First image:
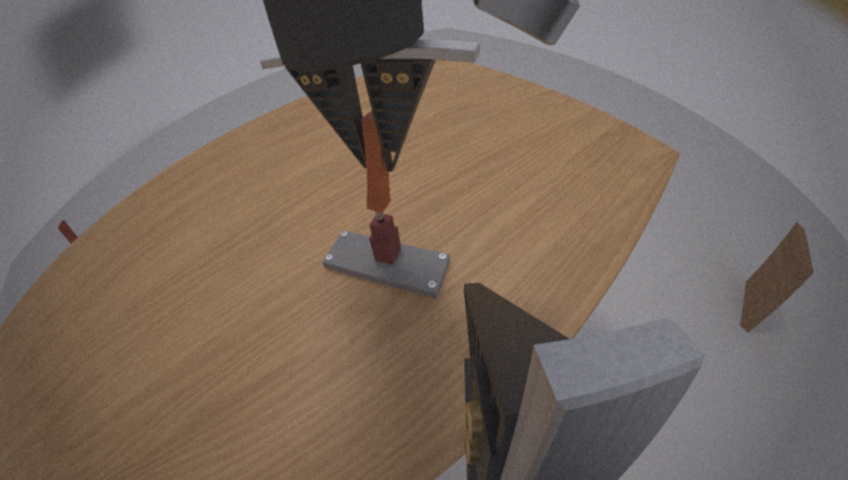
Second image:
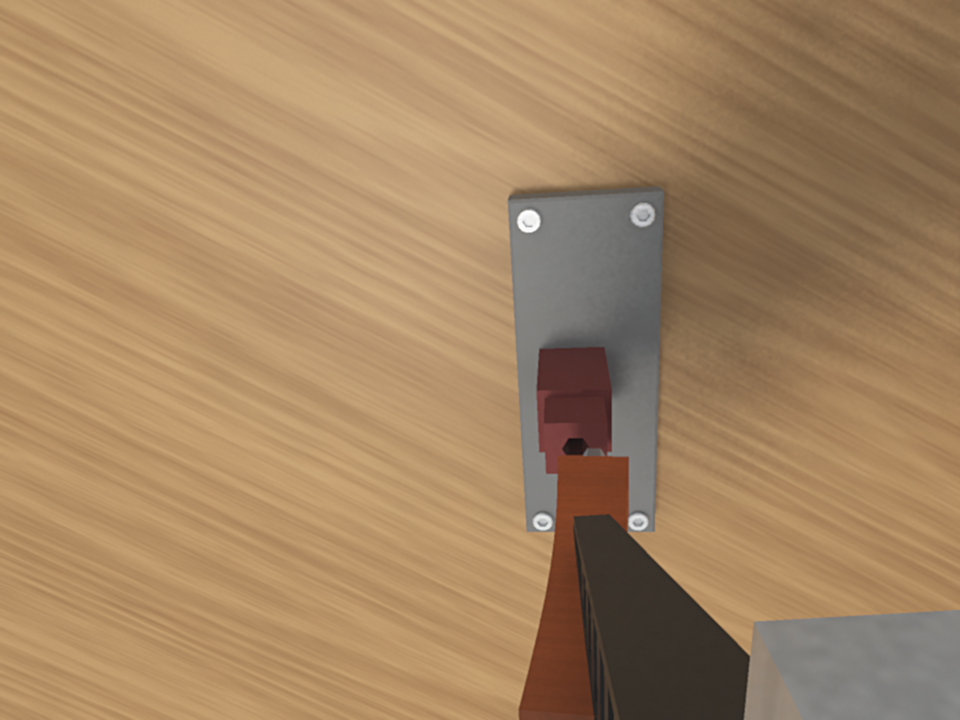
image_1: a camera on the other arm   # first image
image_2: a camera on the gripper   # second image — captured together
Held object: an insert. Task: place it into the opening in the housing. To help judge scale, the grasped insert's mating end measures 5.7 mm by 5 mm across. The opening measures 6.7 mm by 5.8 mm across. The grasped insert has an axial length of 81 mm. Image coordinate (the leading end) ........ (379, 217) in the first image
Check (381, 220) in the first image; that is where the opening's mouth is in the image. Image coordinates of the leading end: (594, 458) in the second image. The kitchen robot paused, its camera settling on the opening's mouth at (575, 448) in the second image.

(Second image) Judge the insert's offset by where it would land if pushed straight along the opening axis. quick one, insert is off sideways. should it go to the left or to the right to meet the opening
to the left
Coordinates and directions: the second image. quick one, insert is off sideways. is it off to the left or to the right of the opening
to the right
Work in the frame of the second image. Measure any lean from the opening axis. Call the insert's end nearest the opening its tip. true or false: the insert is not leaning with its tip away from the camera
false
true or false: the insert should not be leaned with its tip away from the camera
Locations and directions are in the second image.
true
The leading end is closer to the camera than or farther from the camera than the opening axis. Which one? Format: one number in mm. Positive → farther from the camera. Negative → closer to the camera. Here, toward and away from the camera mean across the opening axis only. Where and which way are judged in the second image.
-1
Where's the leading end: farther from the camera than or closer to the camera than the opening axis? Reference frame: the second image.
closer
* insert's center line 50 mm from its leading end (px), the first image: (377, 160)
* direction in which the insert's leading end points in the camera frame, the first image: [-0.07, 0.68, 0.73]
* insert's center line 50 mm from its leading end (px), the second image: (589, 593)
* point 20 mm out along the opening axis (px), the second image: (578, 497)
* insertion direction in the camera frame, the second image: [0.10, -0.38, 0.92]
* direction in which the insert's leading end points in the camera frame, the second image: [0.17, -0.29, 0.94]
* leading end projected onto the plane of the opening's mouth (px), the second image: (592, 443)
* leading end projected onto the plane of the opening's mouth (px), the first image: (380, 224)
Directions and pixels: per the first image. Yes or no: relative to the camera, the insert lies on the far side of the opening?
No
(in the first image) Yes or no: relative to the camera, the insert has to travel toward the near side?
No
